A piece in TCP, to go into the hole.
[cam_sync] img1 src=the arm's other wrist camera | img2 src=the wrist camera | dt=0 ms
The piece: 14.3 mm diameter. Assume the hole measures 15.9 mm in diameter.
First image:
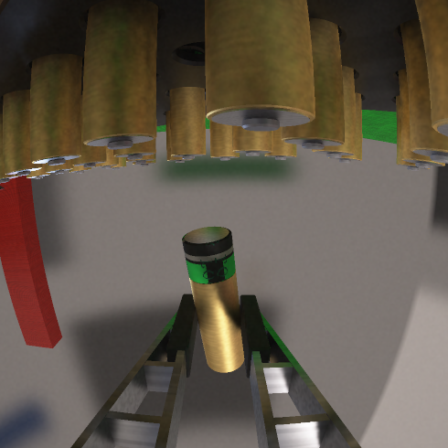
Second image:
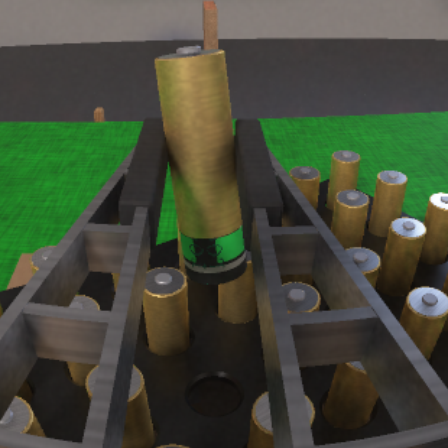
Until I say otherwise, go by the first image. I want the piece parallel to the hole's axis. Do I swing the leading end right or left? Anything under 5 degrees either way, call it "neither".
Right
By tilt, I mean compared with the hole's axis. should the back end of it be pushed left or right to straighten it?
left
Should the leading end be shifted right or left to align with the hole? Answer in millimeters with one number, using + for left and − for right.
-0.5
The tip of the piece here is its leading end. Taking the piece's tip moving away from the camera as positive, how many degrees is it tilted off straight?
-8°
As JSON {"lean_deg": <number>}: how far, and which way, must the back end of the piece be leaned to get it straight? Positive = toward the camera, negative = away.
{"lean_deg": 8}
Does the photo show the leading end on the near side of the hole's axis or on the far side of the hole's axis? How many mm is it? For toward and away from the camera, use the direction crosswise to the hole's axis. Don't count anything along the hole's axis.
Far side, 0.6 mm
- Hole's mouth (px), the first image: (204, 55)
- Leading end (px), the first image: (206, 234)
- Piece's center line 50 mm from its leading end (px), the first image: (225, 359)
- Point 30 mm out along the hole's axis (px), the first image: (206, 156)
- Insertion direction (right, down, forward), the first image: [-0.02, -0.93, -0.36]
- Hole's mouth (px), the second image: (214, 393)
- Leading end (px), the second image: (216, 269)
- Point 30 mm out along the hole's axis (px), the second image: (214, 332)
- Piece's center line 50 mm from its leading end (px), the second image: (189, 53)
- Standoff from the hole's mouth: 51.8 mm
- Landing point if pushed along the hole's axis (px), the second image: (216, 392)
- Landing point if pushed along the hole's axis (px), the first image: (202, 55)
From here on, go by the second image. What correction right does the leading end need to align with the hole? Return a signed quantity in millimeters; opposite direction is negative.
-0.5
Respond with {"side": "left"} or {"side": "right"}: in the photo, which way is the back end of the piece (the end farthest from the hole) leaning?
{"side": "left"}
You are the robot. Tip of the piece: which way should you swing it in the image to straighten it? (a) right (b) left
b
